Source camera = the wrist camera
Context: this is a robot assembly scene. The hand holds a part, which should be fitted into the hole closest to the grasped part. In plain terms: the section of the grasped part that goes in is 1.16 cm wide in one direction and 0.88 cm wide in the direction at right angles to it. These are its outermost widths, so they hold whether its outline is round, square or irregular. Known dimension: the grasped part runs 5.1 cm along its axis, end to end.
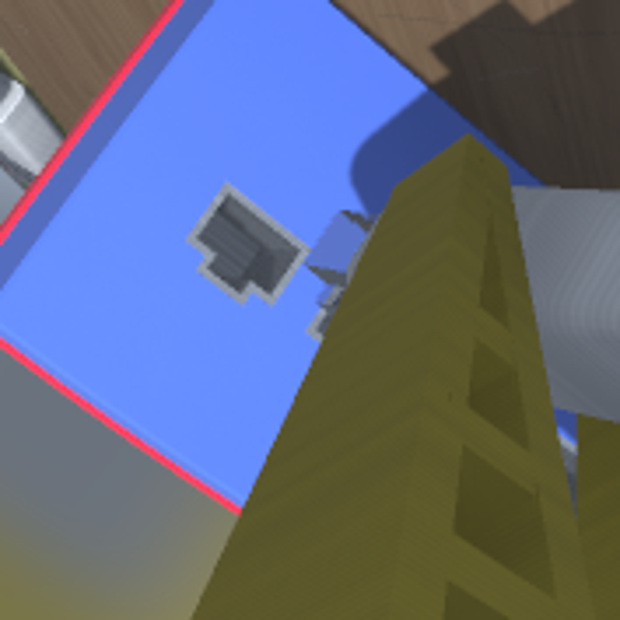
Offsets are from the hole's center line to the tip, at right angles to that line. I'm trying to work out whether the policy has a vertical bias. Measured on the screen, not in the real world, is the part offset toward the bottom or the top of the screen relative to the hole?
Bottom
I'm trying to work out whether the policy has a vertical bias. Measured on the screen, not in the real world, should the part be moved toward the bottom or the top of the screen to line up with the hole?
Top
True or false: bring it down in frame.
False
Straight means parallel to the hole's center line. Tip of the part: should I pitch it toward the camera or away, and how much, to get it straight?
Away, 5°
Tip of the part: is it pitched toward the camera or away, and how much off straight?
Toward, 5°
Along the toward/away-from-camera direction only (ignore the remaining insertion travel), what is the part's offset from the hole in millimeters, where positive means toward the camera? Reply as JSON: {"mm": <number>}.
{"mm": 3.4}
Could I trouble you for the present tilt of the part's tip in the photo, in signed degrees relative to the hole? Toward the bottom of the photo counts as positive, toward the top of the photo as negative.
-3°
